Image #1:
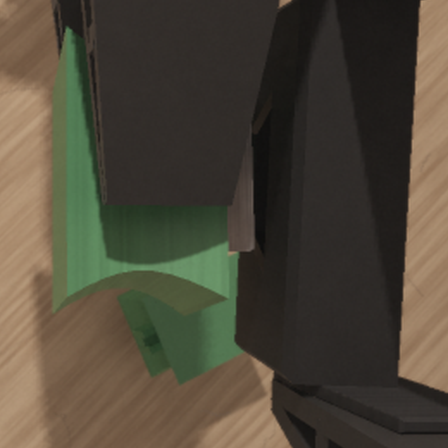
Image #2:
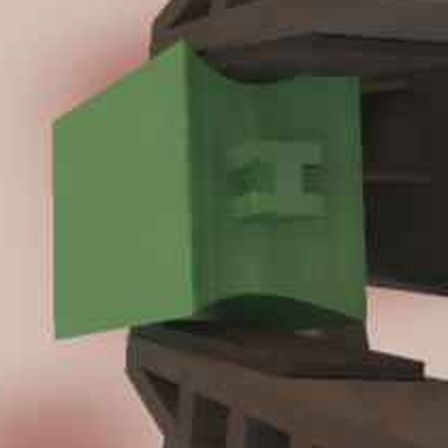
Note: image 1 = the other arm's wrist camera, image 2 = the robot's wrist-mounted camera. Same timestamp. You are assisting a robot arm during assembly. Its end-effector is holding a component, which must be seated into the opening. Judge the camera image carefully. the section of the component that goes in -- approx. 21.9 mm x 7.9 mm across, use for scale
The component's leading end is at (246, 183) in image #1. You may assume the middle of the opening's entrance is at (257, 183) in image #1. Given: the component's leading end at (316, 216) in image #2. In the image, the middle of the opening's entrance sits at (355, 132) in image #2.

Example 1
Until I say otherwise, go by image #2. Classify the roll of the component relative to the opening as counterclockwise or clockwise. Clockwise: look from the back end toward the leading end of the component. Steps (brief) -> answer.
Across its leading end, its midline runs from (315, 187) to (317, 245)
Matched to the opening, that would run from (318, 187) to (313, 245)
So it's rolled about 12° counterclockwise
Answer: counterclockwise
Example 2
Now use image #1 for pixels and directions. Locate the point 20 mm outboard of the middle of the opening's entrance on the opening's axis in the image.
(132, 180)
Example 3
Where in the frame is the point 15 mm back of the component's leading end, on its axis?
(145, 182)
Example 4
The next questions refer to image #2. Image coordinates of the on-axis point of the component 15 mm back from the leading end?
(208, 211)
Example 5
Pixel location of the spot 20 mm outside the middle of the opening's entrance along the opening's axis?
(213, 124)
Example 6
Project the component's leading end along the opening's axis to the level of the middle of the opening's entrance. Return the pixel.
(347, 217)
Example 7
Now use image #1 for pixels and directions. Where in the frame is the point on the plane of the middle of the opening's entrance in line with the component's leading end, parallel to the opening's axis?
(276, 184)
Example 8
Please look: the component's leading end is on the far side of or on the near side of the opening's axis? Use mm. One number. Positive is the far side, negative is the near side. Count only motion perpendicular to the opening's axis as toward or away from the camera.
-11.0
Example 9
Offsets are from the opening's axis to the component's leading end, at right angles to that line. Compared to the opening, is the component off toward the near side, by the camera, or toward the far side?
Toward the near side, 11.0 mm.
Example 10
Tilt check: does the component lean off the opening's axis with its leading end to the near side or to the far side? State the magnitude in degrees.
0°
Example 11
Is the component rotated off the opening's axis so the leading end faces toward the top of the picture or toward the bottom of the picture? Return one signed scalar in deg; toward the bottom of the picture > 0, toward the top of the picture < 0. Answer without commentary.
-1
